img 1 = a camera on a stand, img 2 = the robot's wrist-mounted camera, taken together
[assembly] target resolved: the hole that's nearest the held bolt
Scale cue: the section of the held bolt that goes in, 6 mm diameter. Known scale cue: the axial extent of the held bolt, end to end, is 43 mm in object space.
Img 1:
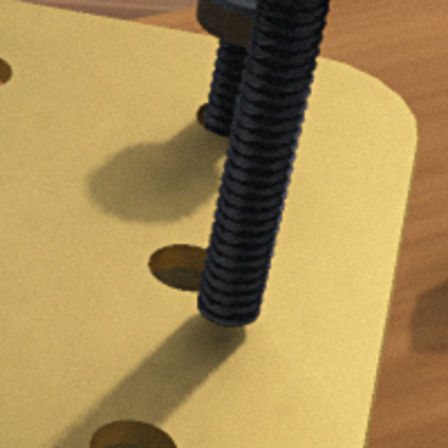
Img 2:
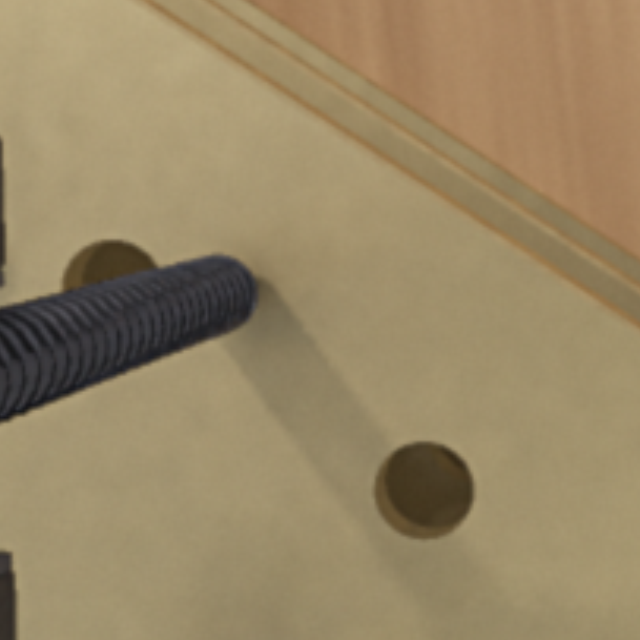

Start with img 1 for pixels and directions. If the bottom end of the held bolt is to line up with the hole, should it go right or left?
left

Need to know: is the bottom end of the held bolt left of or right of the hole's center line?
right

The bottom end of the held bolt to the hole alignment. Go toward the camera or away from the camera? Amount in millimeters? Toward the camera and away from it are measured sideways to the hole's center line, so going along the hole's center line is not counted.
7.3 mm away

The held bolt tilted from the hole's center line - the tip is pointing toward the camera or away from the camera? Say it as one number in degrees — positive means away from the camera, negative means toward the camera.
0
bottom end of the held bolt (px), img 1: [227, 309]
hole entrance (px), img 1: [188, 267]
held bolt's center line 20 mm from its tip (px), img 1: [267, 123]
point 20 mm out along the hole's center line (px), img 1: [223, 85]
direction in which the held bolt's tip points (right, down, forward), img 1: [-0.03, 0.73, 0.68]
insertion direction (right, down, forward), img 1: [-0.03, 0.73, 0.68]
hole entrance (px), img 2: [112, 289]
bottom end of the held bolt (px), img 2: [220, 293]
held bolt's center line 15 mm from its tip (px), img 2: [111, 328]
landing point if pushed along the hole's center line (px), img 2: [229, 290]
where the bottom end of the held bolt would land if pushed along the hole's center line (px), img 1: [225, 321]
